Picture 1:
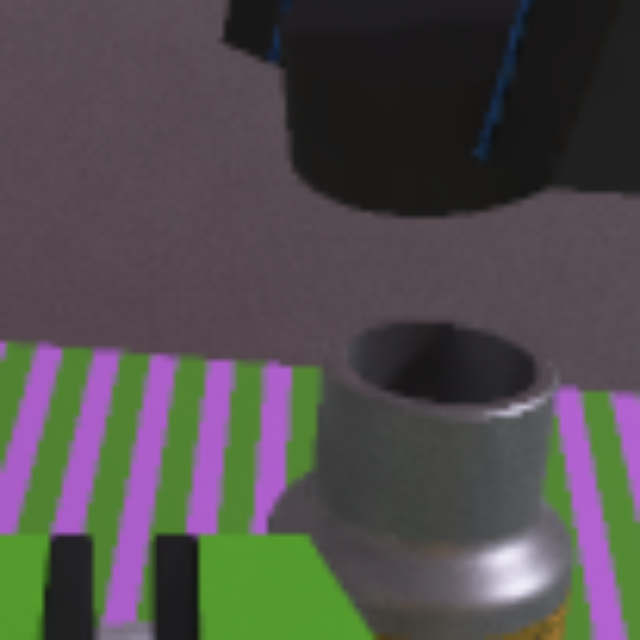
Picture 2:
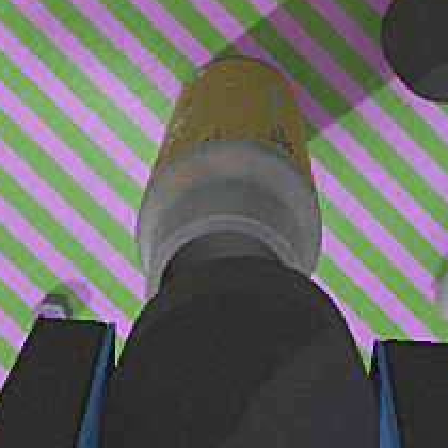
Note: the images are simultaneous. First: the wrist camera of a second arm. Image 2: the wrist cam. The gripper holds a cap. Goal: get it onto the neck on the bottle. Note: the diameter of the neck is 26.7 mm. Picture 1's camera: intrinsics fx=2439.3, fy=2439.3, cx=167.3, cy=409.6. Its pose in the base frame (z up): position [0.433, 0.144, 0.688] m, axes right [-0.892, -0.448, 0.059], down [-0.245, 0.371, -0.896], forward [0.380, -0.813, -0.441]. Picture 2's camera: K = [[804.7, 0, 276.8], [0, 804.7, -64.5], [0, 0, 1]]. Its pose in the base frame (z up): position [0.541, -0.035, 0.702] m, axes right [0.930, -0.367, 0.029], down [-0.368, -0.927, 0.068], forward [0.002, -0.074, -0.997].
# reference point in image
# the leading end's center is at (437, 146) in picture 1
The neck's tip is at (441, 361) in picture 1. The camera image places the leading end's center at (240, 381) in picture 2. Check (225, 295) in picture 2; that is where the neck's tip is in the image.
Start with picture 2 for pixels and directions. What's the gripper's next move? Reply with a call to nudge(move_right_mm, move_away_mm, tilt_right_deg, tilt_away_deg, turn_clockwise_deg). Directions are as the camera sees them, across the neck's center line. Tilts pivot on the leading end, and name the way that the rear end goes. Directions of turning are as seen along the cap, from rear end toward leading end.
nudge(-2.8, 1.6, 0, 12, 0)
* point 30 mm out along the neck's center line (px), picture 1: (471, 109)
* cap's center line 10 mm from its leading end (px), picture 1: (433, 62)
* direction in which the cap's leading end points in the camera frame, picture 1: [0.10, 0.83, 0.54]
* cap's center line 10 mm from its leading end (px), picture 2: (240, 416)
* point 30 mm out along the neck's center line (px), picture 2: (216, 416)
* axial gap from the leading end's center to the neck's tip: 25.3 mm
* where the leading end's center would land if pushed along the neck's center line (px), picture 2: (242, 286)
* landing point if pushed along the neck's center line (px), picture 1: (413, 356)
